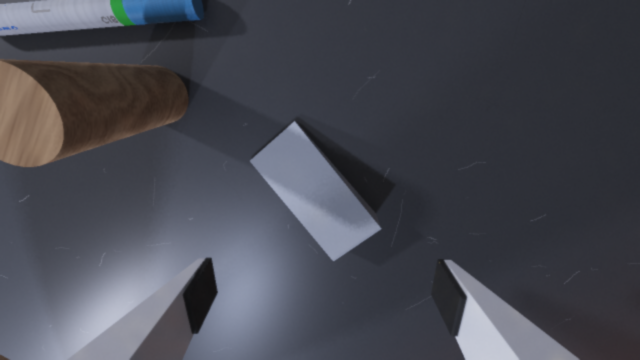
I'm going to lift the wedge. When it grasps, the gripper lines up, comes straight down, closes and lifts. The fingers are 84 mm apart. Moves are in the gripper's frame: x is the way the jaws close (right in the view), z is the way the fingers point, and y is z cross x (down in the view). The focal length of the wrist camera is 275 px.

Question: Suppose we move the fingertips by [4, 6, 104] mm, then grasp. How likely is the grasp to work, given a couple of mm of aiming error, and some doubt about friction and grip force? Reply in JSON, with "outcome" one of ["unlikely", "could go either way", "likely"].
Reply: {"outcome": "unlikely"}

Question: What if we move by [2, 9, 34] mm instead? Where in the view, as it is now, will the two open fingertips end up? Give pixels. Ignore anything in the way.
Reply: [246, 243] and [410, 244]
